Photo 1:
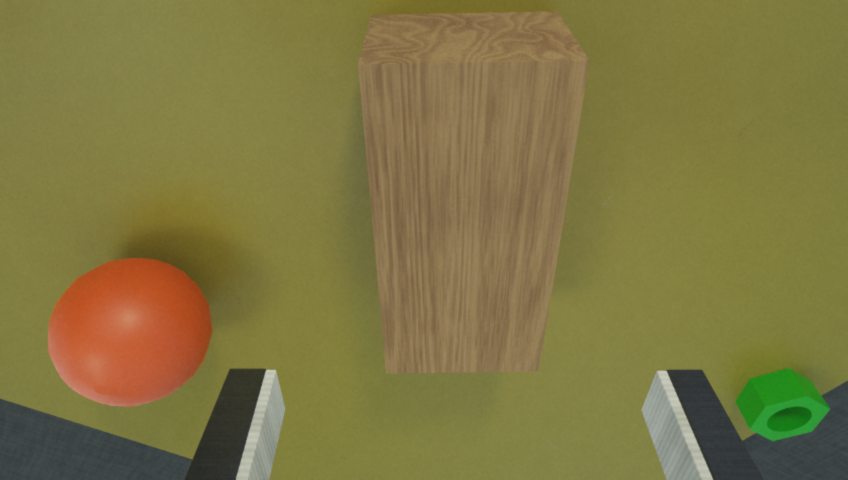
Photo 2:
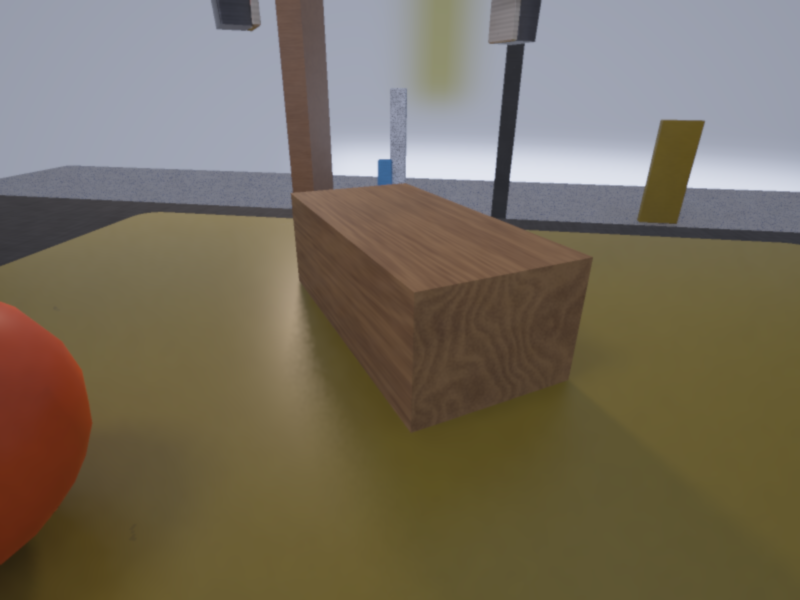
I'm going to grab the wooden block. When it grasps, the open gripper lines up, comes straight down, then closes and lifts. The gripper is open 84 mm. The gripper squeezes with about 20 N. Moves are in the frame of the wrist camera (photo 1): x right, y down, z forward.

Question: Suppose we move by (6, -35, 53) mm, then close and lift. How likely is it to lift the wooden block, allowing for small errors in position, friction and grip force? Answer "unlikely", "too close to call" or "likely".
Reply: likely
